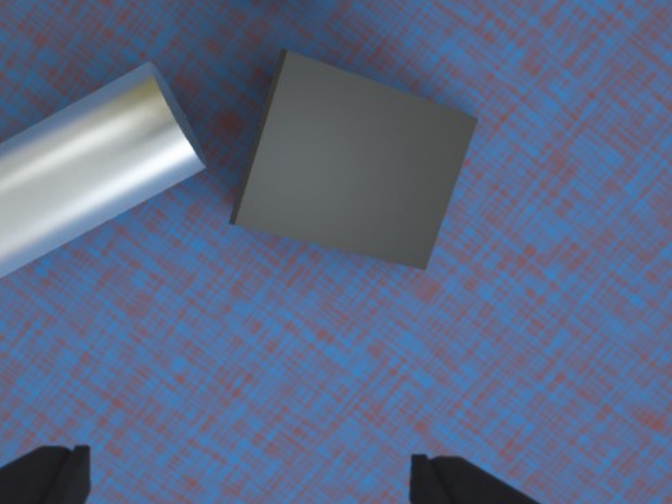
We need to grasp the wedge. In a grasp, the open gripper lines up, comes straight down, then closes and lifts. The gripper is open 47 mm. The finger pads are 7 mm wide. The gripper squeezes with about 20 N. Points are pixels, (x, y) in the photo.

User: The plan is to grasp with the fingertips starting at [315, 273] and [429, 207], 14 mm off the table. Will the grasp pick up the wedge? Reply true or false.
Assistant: false
